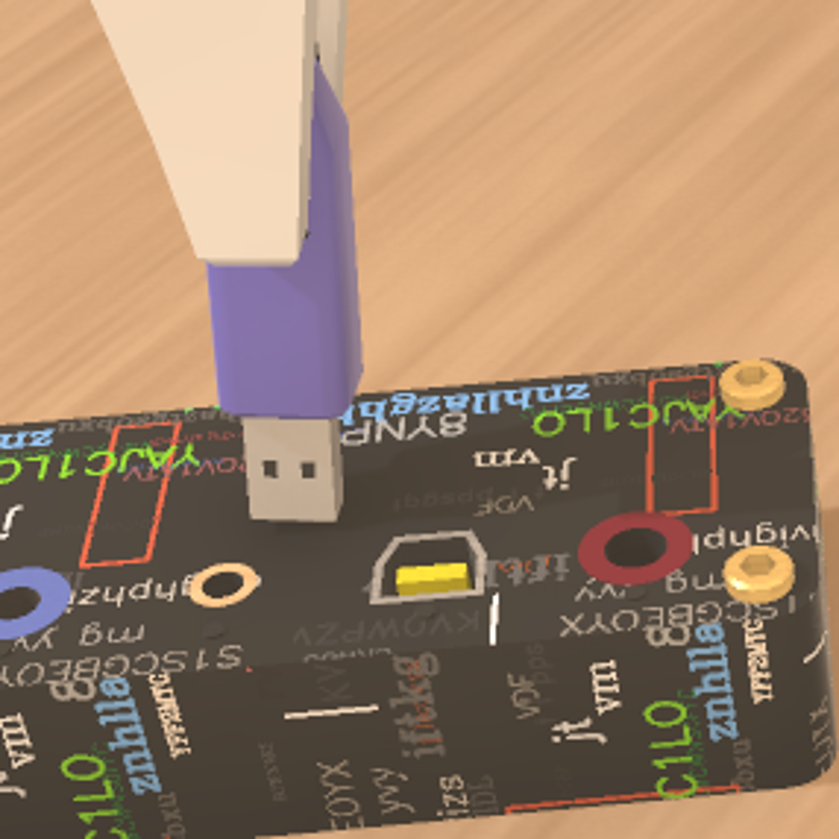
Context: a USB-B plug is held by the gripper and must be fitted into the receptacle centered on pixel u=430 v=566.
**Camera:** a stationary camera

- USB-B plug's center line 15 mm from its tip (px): (290, 363)
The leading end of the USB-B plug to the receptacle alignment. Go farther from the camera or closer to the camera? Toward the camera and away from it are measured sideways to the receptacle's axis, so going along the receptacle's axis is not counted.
closer
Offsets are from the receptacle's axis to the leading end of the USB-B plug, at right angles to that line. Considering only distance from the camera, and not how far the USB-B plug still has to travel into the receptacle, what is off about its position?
It is too far from the camera
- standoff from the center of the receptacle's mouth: 0.09 cm
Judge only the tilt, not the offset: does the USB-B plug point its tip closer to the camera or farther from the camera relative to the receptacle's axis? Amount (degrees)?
7° closer
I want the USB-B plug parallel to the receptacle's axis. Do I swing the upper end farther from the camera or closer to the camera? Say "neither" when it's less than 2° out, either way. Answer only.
closer
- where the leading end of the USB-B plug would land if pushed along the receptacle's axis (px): (302, 510)
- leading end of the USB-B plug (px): (300, 502)
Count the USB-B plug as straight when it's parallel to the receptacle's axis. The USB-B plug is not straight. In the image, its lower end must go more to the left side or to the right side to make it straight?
right
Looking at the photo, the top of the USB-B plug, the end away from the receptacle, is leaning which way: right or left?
right
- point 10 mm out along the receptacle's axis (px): (412, 482)
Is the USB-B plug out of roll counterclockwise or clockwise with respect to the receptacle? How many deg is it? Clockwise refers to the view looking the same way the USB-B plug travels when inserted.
4° clockwise
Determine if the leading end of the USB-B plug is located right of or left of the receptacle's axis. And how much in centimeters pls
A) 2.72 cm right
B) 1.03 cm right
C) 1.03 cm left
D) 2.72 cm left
C
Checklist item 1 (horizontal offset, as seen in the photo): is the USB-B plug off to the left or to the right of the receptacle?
Left
